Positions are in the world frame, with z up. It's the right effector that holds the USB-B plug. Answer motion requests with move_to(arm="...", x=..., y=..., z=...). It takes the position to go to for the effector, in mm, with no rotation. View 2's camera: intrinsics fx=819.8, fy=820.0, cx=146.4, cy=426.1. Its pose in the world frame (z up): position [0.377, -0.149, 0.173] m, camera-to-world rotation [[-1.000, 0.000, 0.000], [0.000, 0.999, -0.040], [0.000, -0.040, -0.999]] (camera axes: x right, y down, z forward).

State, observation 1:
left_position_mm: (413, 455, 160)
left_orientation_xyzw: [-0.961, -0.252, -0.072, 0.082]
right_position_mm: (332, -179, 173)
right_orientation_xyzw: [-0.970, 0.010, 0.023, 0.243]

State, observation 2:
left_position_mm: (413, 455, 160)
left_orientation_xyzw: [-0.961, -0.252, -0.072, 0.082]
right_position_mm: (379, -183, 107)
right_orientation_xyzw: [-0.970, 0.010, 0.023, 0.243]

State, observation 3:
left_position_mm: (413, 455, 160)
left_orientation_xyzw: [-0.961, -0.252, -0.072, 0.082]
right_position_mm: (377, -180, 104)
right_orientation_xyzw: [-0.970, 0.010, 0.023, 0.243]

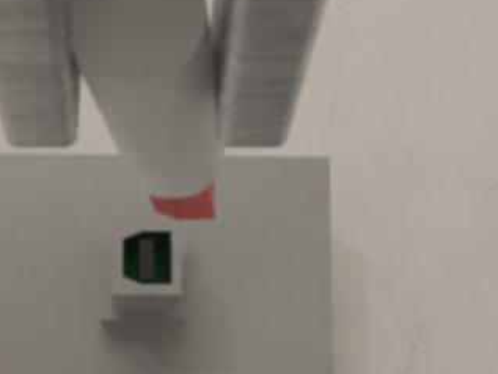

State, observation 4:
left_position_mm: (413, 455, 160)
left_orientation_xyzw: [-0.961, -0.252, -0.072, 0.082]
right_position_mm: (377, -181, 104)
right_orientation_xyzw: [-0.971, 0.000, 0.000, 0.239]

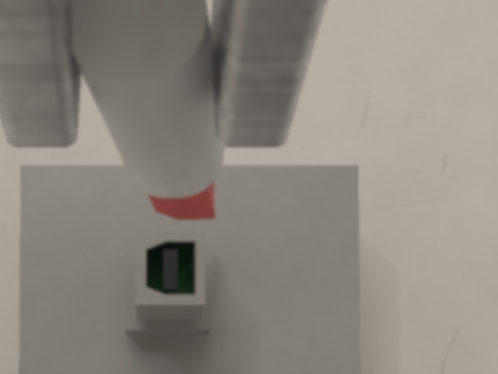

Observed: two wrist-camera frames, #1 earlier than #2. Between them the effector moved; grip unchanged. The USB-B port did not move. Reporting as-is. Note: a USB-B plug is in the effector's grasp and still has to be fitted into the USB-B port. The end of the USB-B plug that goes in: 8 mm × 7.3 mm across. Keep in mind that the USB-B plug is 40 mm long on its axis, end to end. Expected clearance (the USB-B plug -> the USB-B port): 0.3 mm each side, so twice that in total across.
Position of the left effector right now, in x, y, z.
(413, 455, 160)
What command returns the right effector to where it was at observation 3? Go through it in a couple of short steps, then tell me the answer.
Now at (377, -181, 104)
Move by (0, 1, 0)
x: 377 + 0 = 377
y: -181 + 1 = -180
z: 104 + 0 = 104
Answer: move_to(arm="right", x=377, y=-180, z=104)
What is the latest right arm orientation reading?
[-0.971, 0.000, 0.000, 0.239]
